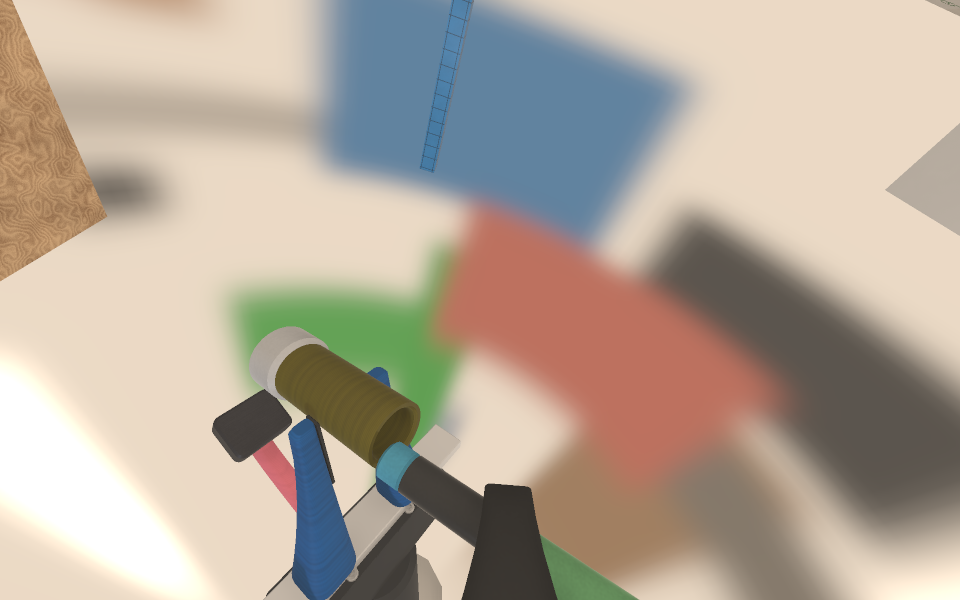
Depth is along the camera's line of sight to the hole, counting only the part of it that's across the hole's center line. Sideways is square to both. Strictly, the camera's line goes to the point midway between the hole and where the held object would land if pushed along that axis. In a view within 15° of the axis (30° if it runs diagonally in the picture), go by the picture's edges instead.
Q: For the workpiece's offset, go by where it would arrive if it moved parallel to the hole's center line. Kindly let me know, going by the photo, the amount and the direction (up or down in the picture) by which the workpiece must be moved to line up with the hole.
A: Up, 6 mm

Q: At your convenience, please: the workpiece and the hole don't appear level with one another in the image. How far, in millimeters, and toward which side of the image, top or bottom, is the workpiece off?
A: Toward the bottom, 6 mm

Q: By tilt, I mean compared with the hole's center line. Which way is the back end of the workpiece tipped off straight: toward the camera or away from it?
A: The back end is tipped away from the camera.

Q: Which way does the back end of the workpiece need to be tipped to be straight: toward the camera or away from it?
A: The back end needs to be tipped toward the camera.

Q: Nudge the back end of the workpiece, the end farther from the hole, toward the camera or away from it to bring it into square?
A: Toward the camera

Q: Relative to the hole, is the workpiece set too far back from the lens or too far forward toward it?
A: Too far forward toward the lens, 2 mm.

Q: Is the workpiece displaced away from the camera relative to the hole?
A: No

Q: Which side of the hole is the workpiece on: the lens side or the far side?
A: the lens side
